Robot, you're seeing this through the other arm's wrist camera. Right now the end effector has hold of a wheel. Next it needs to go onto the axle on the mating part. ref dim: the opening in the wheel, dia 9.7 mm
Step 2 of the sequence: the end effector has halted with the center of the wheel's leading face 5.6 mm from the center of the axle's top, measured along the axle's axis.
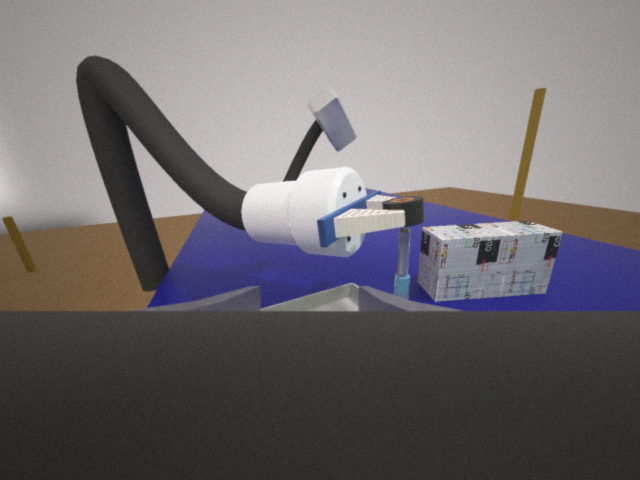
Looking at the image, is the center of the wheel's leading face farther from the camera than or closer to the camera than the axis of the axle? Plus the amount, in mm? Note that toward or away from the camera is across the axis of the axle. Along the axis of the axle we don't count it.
Hard to tell from this view: probably between 5.0 mm closer and 9.0 mm farther. I'd look again from closer, or from another side.
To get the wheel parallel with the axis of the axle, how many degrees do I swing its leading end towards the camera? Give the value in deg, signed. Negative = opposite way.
-1
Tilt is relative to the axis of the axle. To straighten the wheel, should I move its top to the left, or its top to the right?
Top to the right
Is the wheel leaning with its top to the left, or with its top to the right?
Top to the left
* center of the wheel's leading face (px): (404, 222)
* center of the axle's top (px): (405, 228)
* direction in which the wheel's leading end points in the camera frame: [0.17, 0.95, 0.26]
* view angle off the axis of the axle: 74°
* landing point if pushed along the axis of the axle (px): (403, 228)
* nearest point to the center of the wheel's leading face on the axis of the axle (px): (405, 222)
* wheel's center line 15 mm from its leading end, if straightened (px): (405, 204)
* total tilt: 8°
